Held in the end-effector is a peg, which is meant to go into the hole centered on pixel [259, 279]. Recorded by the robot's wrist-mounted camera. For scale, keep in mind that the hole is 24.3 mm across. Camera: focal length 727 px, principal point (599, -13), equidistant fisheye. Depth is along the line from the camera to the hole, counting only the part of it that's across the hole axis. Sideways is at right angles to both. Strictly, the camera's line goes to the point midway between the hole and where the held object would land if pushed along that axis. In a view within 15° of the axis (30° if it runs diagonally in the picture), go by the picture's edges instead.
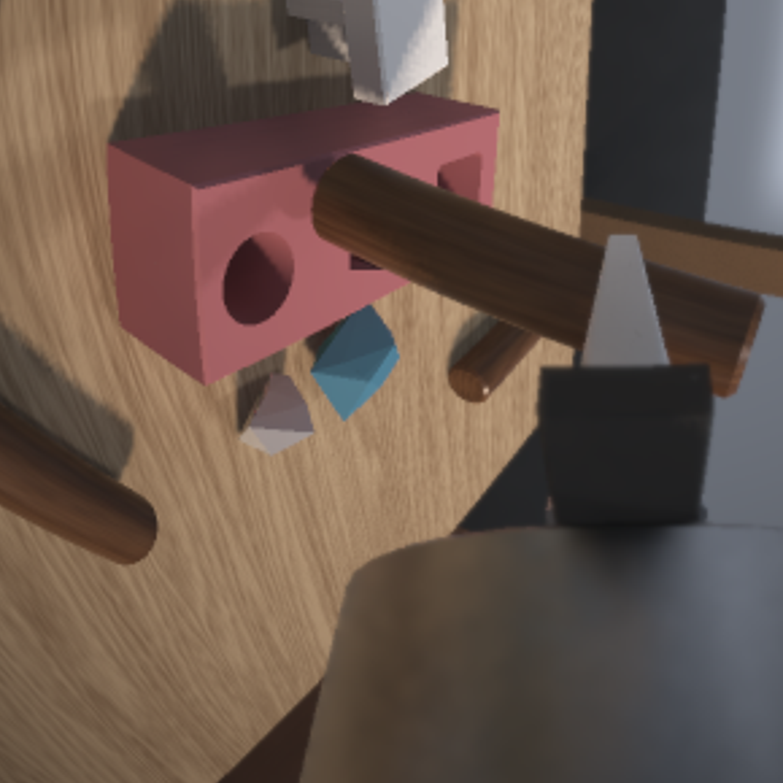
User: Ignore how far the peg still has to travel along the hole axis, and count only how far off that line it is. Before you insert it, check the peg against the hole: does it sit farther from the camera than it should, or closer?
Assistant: Farther

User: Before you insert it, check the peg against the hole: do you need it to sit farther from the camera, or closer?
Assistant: Closer

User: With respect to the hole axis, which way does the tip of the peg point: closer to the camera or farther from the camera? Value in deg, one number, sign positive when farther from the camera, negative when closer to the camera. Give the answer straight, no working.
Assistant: -5

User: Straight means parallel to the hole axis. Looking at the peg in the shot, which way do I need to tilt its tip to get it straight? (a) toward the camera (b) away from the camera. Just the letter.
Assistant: b

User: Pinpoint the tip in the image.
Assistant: (337, 195)

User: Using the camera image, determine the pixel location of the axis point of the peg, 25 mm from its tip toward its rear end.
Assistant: (422, 233)

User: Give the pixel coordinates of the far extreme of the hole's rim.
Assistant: (290, 289)

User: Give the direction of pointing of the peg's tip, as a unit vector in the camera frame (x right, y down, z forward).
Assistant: [-0.92, -0.21, 0.32]

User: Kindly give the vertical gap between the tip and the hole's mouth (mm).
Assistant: 9.7

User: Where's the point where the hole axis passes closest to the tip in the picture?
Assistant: (288, 293)

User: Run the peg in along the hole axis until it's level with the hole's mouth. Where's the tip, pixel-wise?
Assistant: (308, 185)

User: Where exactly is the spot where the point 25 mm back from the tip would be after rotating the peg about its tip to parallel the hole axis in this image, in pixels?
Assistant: (420, 223)
